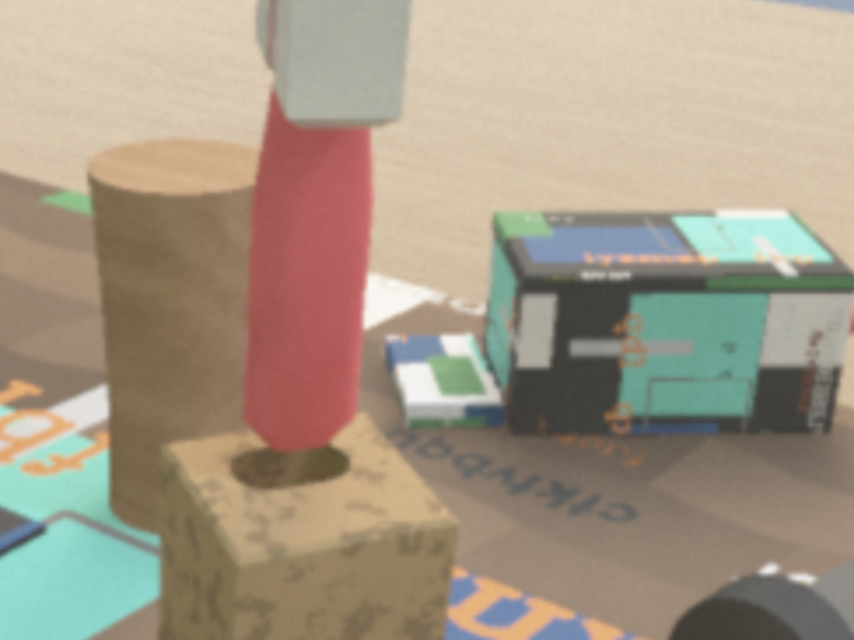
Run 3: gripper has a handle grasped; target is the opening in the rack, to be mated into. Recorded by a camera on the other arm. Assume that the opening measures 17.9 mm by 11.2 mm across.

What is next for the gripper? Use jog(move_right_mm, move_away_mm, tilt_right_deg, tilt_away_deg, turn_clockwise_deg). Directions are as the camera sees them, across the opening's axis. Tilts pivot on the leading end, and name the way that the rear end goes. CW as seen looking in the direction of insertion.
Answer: jog(-0.9, -1.6, 0, 0, -1)
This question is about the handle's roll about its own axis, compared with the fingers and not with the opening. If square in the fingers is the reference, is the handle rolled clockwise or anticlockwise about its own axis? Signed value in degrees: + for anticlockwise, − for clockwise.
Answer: 13.6
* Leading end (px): [298, 438]
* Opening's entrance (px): [290, 465]
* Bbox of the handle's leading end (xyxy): [264, 426, 331, 451]
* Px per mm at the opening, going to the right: 7.0
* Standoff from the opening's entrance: 4 mm
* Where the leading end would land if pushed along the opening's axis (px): [296, 459]
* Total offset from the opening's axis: 2 mm
